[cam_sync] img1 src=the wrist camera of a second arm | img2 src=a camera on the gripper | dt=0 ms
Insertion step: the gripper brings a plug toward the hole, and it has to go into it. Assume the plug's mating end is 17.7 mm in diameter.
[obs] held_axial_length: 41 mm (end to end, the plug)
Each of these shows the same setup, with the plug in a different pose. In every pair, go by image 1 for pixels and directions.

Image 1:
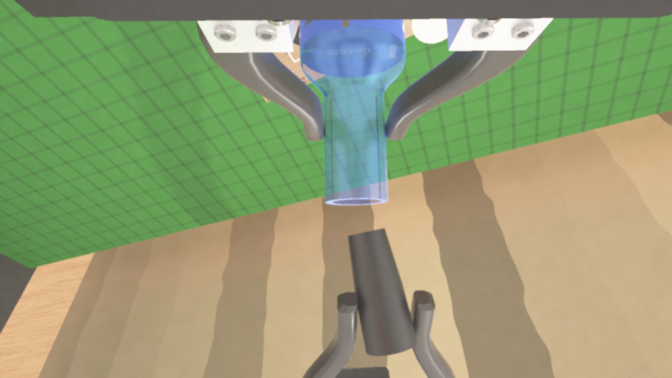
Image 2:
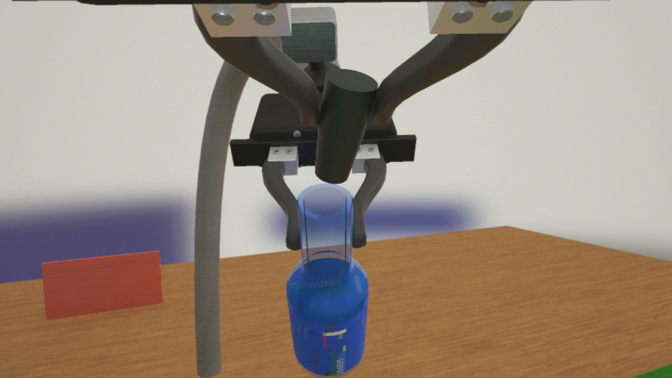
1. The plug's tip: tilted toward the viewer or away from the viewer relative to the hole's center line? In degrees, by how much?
1 degree toward

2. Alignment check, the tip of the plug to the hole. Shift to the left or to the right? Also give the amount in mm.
3.2 mm left

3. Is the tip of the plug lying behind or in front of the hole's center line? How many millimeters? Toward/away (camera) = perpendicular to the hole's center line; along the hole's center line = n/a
3.1 mm in front

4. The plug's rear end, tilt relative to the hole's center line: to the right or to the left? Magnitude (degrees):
11 degrees right

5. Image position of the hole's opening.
(356, 201)

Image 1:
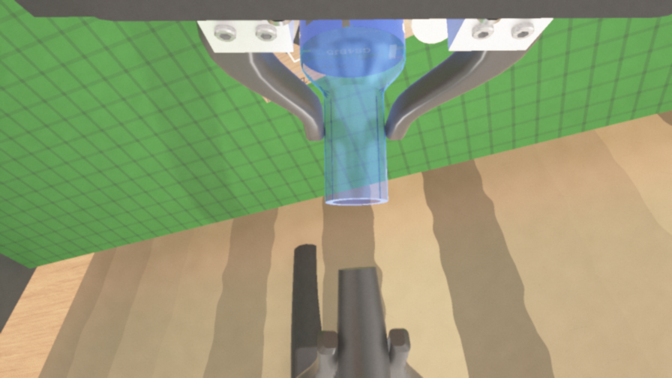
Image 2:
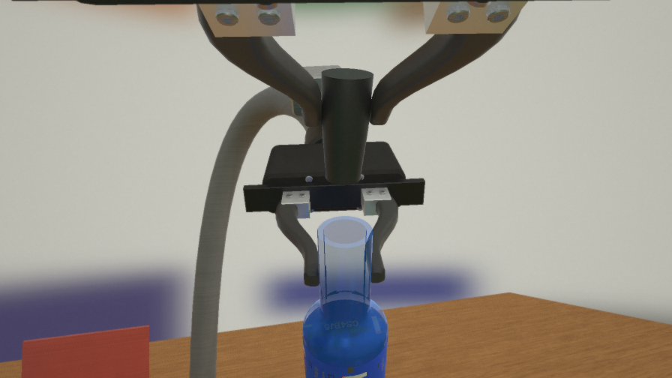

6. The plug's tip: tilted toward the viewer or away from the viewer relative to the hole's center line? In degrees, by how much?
0 degrees

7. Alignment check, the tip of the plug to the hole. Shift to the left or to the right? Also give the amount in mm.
0.5 mm right

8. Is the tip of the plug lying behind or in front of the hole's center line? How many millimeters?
2.2 mm in front

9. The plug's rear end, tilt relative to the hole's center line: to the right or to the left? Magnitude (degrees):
2 degrees right

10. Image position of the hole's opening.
(356, 201)
